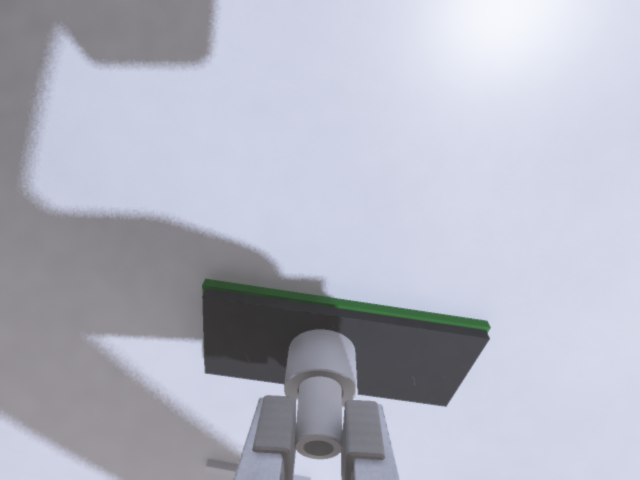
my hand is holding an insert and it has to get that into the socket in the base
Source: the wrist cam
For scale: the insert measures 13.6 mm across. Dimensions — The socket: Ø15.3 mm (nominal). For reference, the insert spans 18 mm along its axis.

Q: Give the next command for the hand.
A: Shift the insert 0.4 cm farther from the camera. Then push it straight in.
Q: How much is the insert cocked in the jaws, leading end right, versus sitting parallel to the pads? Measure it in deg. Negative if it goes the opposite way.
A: -1
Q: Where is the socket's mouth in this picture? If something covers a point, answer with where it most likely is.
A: (320, 392)
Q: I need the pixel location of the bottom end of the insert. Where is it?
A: (320, 389)
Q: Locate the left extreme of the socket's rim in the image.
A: (297, 391)
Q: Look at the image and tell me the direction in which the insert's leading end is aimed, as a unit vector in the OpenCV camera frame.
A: [0.04, -0.55, 0.83]
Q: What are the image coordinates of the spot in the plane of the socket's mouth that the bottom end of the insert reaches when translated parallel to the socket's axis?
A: (320, 386)
